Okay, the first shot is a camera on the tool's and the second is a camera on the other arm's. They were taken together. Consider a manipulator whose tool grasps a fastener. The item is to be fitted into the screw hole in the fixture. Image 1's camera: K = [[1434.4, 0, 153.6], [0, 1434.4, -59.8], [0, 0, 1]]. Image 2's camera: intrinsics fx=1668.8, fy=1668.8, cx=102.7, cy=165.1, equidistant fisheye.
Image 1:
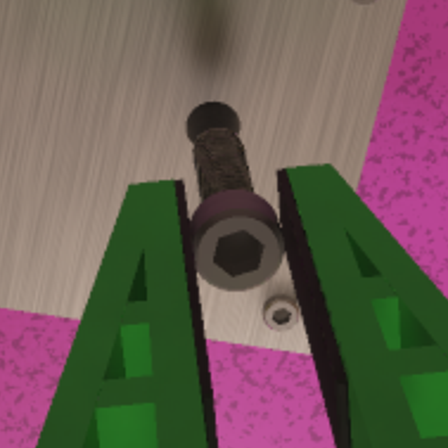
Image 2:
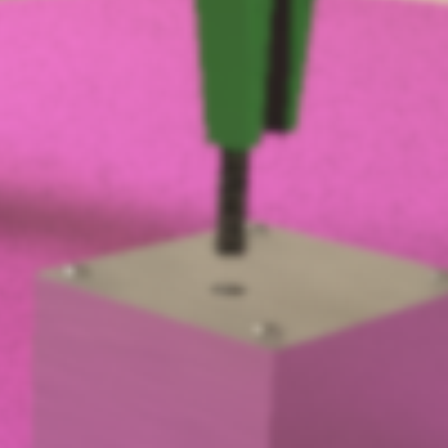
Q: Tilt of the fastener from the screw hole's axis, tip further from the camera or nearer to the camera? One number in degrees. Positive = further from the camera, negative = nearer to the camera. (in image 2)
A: 0
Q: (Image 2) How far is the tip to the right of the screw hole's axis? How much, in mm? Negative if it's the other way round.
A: -0.1
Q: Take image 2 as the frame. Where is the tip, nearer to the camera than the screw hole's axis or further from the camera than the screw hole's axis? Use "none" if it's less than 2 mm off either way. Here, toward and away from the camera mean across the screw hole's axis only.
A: none
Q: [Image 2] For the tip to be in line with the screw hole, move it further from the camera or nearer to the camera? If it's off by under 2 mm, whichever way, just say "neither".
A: neither
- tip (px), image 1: (218, 149)
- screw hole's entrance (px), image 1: (213, 126)
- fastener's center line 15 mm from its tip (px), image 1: (230, 212)
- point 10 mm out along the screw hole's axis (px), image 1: (220, 163)
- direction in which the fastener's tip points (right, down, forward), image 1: [-0.04, -0.29, 0.95]
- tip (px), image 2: (230, 253)
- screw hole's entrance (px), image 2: (228, 289)
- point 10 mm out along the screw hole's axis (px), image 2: (231, 232)
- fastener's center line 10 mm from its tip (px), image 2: (232, 195)
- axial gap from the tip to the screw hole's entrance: 6.3 mm
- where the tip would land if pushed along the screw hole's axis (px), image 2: (228, 289)
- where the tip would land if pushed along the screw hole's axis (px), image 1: (213, 126)
